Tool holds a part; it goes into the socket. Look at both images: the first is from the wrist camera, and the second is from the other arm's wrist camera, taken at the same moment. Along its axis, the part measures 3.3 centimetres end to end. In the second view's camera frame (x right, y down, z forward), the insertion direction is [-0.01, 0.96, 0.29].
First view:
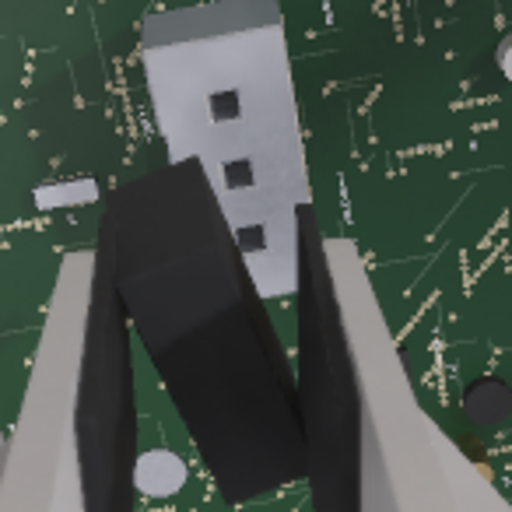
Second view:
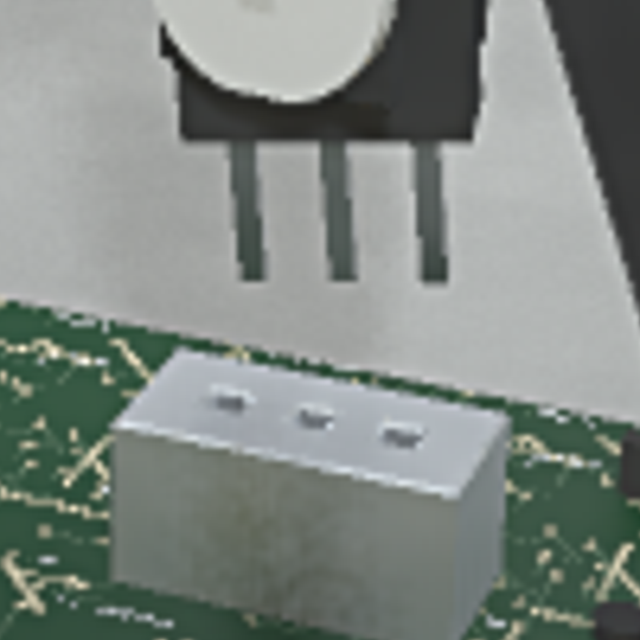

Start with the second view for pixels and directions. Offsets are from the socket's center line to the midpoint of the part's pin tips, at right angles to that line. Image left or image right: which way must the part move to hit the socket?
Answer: Image left
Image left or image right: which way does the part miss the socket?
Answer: Image right
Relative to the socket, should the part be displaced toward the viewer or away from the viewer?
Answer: Toward the viewer
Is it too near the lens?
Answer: No
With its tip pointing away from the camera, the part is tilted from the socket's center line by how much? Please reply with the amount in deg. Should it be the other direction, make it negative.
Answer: +2
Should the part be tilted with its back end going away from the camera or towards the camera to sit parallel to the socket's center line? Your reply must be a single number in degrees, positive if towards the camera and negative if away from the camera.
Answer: -2
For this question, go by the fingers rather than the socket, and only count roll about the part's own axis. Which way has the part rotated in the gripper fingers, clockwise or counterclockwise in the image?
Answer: Counterclockwise
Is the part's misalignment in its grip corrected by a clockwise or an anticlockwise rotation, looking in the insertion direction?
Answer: Clockwise
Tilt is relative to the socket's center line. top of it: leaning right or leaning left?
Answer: left
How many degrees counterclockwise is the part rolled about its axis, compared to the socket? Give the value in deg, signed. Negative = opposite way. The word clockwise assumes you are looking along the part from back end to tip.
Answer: +11
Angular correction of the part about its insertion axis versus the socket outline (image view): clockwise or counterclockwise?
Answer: clockwise
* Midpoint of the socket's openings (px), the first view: [238, 175]
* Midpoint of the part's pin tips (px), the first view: [189, 215]
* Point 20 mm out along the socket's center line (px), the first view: [246, 246]
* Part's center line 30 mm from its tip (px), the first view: [219, 368]
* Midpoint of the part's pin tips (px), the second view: [345, 276]
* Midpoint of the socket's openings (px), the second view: [311, 416]
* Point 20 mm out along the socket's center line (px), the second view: [317, 206]
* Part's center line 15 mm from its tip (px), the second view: [332, 120]
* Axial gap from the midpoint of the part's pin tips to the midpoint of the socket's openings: 11.2 mm
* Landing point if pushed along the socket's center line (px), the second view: [341, 391]
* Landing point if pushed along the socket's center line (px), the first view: [188, 177]
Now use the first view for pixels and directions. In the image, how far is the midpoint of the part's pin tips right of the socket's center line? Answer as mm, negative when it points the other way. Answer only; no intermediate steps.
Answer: -5.5
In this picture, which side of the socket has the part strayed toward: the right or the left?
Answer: It has strayed toward the left.
